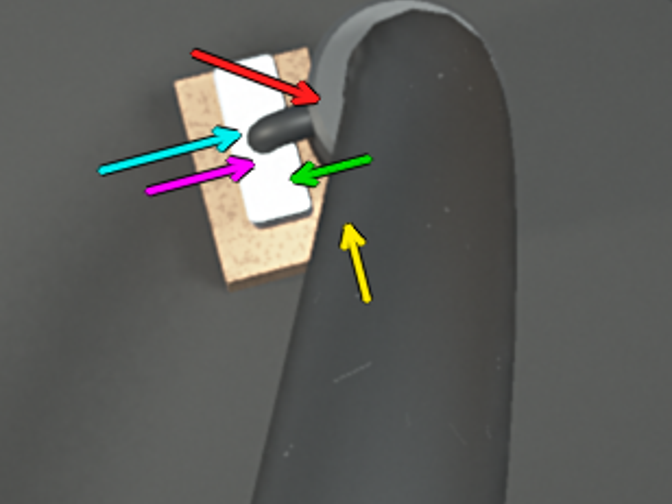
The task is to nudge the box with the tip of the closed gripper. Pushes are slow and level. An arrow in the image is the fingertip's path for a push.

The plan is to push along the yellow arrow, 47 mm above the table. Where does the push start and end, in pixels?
From (367, 299) to (348, 227)

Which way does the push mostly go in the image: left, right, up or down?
up

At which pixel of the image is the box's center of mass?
(266, 175)

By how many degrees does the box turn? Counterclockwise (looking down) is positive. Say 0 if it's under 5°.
15
